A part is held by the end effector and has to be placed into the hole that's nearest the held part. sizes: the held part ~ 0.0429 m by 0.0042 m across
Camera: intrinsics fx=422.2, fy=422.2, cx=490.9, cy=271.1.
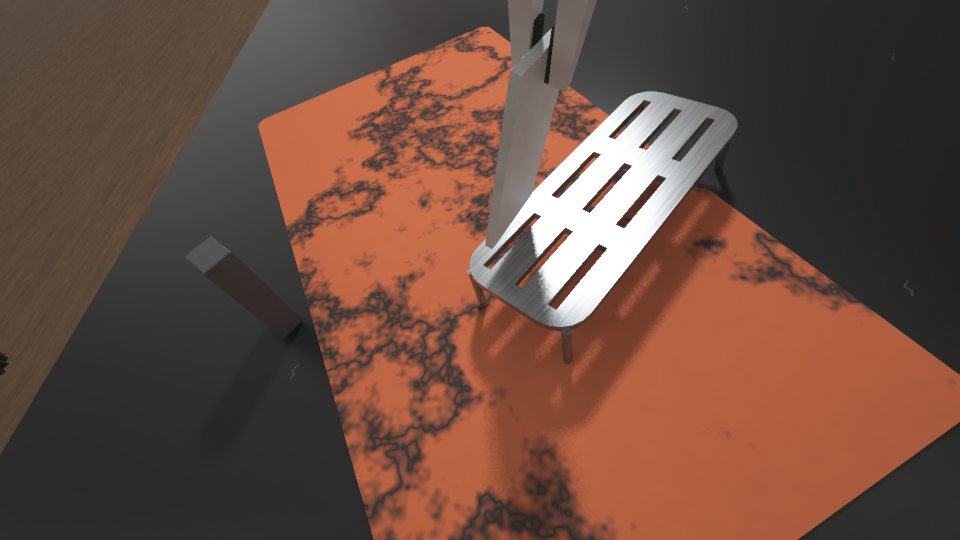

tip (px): (509, 218)
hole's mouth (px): (513, 239)
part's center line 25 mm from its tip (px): (516, 185)
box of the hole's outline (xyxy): [483, 212, 541, 269]
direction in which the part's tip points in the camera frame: [-0.09, 0.51, 0.85]
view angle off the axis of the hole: 41 deg
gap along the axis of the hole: 14 mm
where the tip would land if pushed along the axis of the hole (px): (512, 236)
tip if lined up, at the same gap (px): (509, 222)
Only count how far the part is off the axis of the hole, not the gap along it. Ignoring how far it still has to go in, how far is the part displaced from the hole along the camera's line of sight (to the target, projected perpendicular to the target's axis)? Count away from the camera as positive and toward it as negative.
+3 mm
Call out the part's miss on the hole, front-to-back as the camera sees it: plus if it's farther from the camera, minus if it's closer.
+3 mm
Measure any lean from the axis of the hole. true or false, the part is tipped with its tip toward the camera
false
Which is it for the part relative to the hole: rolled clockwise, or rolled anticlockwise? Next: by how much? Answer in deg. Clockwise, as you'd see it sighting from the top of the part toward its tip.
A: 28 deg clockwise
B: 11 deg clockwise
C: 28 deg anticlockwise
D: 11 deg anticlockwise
D
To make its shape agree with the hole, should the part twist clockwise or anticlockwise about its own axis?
clockwise
